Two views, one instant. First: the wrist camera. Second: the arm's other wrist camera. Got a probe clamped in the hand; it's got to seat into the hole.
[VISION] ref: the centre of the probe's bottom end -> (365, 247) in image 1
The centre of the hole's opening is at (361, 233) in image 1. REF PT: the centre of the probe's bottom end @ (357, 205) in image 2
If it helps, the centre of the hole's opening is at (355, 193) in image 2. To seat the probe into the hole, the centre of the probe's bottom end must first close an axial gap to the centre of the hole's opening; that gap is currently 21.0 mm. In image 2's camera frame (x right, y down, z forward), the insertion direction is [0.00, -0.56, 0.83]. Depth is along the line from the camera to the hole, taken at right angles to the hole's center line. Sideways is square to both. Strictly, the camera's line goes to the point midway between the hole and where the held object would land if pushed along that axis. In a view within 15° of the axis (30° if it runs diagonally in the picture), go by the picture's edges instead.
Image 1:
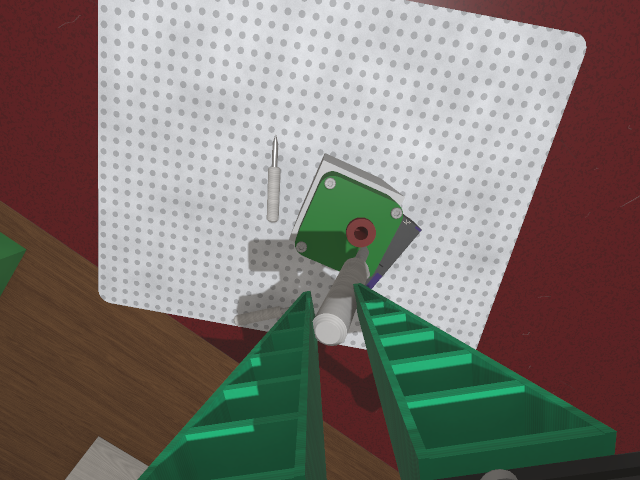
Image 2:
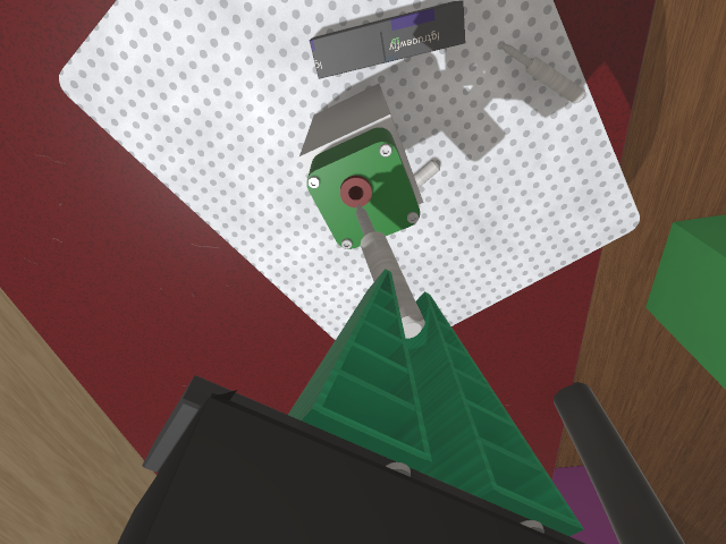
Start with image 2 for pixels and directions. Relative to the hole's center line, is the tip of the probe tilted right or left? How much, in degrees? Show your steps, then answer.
Tip at (357, 205)
50 mm back along its center line: (383, 266)
If it were straight, that would be at (359, 255)
The difference has a component of 24.4 px right
At about 2.36 px/mm, that's 24.4 / 2.36 = 10.3 mm
Its back end leans asin(10.3 / 50) = 12° that way, so its tip points left
So: 12 deg left

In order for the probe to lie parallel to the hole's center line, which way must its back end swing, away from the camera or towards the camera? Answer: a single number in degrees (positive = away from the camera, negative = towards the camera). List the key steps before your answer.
Tip at (357, 205)
50 mm back along its center line: (383, 266)
If it were straight, that would be at (359, 255)
The difference has a component of 13.9 px away from the camera
At about 2.0 px/mm, that's 13.9 / 2.0 = 7.0 mm
Its back end leans asin(7.0 / 50) = 8° that way, so its tip points towards the camera
So: -8

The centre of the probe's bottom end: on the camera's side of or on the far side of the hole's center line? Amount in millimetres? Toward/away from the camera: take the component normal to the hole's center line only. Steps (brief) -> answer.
Image 2: tip at (357, 205), hole at (355, 193)
Image 1: tip at (365, 247), hole at (361, 233)
Let g be the gap along the axis, d the offset away from image 2's camera, and s the offset to the right in image 2
s ≈ 0.9 mm
In image 2 it looks 6.1 mm out along the axis: 0.38 g + 0.92 d = 6.1
In image 1 it looks 8.1 mm out along the axis: 0.28 g - 0.88 d + 0.37 s = 8.1
Solving: g = 21.1 mm, d = -2.1 mm
So: 2.1 mm to the camera's side

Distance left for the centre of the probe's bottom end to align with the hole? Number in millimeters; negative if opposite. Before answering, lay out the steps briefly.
Tip at (357, 205), hole at (355, 193)
Gap along the axis ≈ 21.0 mm
Pushed straight in, it lands at (357, 189)
Its miss has a component of 1.5 px right
Scale that way ≈ 1.76 px/mm
Offset = 1.5 / 1.76 = 0.9 mm
So: 0.9
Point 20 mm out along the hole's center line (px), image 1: (364, 242)
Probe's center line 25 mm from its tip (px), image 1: (358, 263)
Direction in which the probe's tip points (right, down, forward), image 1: [0.29, -0.31, 0.91]
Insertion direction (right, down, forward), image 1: [0.04, -0.29, 0.96]
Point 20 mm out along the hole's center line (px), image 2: (356, 208)
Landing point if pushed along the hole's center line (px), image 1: (362, 236)
